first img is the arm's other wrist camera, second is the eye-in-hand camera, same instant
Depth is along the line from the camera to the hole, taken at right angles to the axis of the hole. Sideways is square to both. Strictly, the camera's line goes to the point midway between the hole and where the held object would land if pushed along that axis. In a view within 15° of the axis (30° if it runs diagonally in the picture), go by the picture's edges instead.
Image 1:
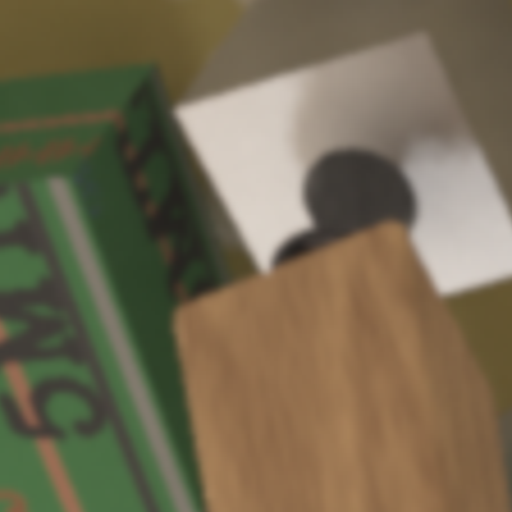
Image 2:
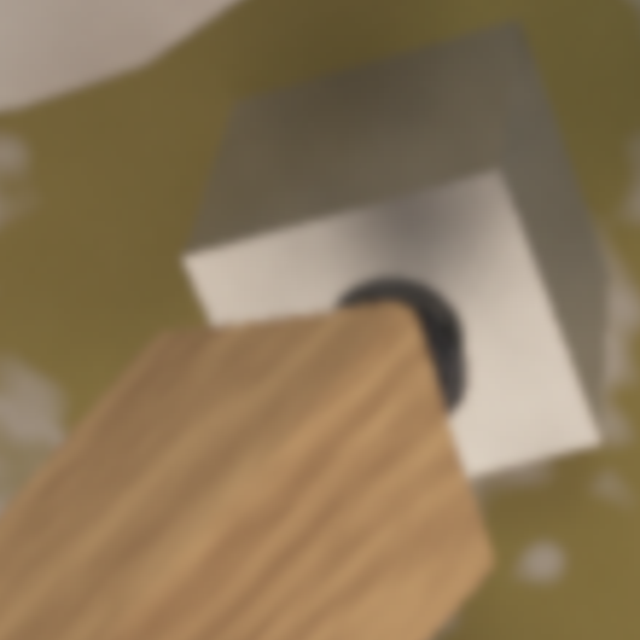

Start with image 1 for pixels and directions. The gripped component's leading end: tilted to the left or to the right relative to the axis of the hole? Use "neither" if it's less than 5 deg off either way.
Left

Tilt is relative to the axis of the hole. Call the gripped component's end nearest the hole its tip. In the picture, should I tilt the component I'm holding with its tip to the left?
No

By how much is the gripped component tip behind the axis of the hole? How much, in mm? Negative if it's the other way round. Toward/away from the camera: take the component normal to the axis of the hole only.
3.5

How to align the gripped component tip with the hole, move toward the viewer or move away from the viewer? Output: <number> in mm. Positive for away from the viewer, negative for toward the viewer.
-3.5
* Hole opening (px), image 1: (360, 201)
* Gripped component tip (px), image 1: (325, 272)
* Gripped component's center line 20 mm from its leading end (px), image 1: (345, 395)
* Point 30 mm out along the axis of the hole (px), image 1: (275, 370)
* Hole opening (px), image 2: (395, 339)
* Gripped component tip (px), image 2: (407, 359)
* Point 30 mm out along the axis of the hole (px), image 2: (353, 570)
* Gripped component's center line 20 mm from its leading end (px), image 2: (289, 492)
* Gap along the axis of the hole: 8.0 mm
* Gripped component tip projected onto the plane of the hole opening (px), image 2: (417, 304)
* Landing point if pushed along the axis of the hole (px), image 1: (345, 231)

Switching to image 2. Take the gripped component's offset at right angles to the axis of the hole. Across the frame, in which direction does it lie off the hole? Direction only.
right

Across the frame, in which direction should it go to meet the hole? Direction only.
left
